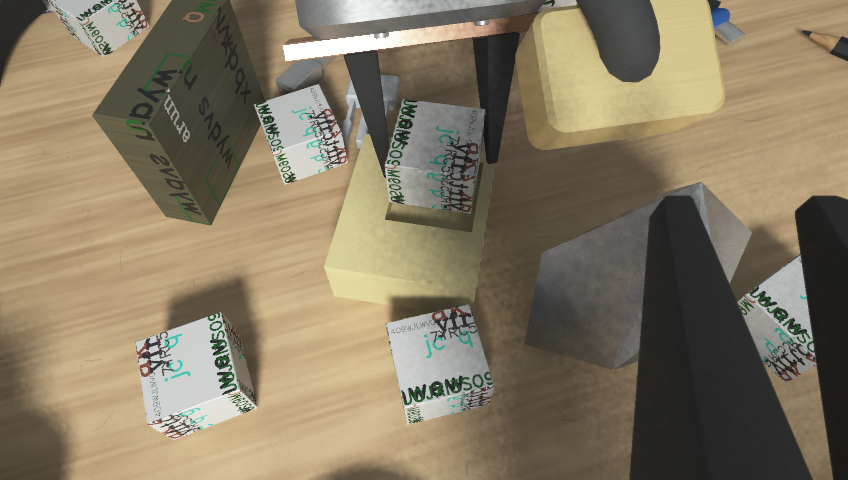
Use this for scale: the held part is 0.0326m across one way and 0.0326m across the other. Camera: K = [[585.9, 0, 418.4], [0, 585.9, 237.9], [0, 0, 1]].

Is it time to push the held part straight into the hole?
Yes. It's lined up and straight, so guide it straight in.
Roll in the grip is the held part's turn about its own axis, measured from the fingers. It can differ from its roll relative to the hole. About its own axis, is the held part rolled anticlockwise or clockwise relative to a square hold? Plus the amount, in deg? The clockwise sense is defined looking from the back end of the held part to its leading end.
Clockwise, 19°
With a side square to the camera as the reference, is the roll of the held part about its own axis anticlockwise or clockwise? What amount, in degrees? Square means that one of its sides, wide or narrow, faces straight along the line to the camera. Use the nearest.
Clockwise, 10°
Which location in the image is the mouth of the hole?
(435, 190)
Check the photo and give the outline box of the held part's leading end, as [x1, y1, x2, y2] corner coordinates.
[389, 139, 481, 214]
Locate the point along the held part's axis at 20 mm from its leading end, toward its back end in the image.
(436, 143)
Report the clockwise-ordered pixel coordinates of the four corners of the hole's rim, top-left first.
(402, 151), (483, 162), (471, 232), (384, 219)
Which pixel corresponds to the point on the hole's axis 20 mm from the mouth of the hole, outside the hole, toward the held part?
(435, 160)
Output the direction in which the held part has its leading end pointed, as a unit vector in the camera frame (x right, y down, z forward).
[0.02, 0.51, 0.86]
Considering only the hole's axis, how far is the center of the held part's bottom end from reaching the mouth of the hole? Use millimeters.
10.0 mm
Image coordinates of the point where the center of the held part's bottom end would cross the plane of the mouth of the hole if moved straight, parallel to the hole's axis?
(436, 189)
